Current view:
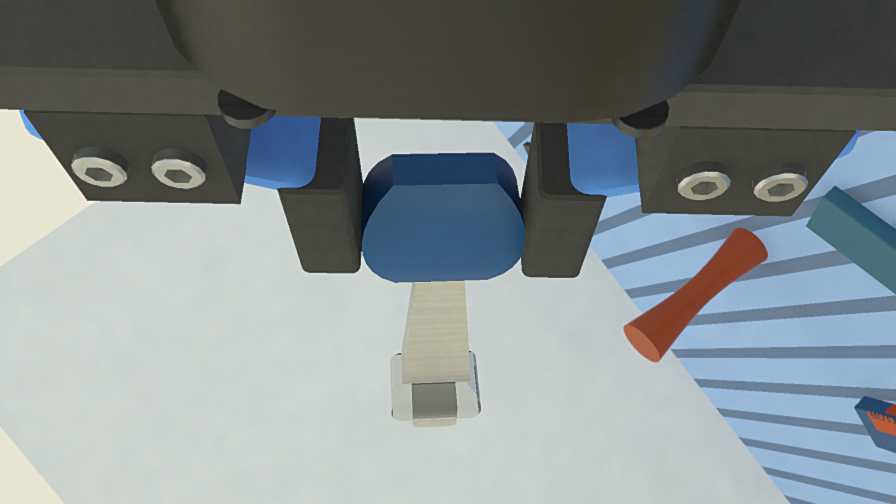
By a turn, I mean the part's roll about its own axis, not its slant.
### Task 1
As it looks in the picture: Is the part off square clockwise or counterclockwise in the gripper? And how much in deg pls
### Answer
4° counterclockwise
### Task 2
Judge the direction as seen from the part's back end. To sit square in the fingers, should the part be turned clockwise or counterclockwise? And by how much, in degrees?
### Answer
4° clockwise
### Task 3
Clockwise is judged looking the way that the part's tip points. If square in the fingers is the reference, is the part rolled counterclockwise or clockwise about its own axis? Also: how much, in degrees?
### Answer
4° counterclockwise
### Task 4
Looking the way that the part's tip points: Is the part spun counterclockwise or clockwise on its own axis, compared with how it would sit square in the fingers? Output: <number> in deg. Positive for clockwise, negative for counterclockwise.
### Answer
-4
